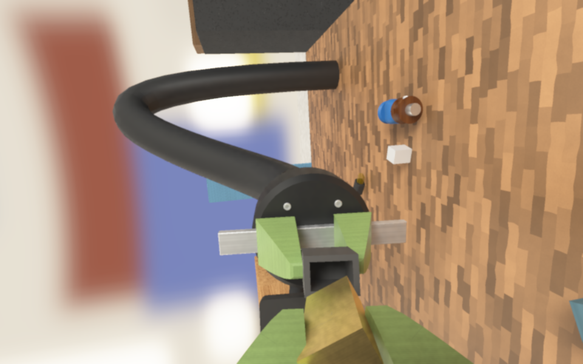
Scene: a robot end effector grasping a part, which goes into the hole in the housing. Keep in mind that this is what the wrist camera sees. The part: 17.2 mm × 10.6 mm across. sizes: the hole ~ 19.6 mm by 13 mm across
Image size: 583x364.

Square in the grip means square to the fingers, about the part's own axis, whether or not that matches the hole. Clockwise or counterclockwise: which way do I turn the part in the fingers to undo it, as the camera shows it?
clockwise

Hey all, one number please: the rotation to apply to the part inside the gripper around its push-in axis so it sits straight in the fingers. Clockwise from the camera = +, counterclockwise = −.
27°

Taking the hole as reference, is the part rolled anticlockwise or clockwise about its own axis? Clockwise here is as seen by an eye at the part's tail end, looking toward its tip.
Anticlockwise

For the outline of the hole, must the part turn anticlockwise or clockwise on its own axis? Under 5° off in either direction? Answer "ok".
Clockwise

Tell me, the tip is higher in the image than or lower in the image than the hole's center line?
Lower

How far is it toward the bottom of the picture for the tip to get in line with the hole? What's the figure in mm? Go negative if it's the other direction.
-3

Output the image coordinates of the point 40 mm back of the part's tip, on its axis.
[339, 353]

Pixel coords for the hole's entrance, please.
[331, 275]

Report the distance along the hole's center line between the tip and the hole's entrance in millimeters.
Hard to tell from nearly end-on: probably 20 to 36 mm. A side view would settle it.

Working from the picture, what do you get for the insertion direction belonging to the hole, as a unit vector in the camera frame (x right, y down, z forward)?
[0.00, 0.07, 1.00]

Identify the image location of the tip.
[333, 299]

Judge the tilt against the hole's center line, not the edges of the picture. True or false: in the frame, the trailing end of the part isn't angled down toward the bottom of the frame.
False

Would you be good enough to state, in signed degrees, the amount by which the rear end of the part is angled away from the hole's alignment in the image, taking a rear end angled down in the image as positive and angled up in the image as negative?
+2°

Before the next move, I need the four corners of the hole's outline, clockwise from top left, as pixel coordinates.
[309, 262], [352, 260], [354, 289], [310, 291]

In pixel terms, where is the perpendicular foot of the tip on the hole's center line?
[339, 290]
